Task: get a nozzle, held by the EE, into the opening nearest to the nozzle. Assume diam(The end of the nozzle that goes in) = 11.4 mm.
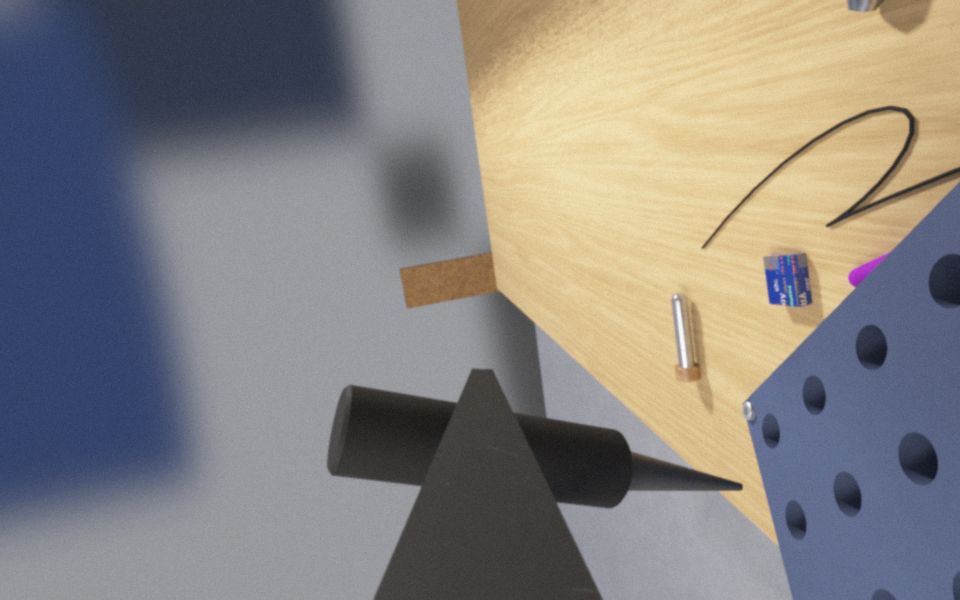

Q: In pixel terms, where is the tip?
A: (740, 486)
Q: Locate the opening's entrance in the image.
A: (847, 493)
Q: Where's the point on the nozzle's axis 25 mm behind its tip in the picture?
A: (668, 476)
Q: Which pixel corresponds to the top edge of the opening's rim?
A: (843, 471)
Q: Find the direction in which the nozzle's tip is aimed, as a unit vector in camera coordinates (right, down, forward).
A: [0.93, 0.21, 0.31]
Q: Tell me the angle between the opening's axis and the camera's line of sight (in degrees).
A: 58
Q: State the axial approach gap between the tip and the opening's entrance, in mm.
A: 29
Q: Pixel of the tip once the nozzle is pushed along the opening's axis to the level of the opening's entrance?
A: (841, 489)
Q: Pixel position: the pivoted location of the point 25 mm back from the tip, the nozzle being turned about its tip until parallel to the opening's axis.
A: (653, 484)
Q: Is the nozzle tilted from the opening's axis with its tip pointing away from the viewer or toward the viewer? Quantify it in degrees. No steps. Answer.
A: 20° away
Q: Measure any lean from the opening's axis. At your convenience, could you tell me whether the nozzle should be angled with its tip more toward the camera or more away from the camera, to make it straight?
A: Toward
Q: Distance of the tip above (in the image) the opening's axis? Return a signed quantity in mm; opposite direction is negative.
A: 1
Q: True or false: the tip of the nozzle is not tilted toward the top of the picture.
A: True
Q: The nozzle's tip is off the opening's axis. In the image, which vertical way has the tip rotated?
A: Down
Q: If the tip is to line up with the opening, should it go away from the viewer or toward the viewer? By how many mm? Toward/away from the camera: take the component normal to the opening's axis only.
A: 2 mm toward
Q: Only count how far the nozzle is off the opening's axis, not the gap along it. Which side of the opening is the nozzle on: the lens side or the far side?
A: the far side
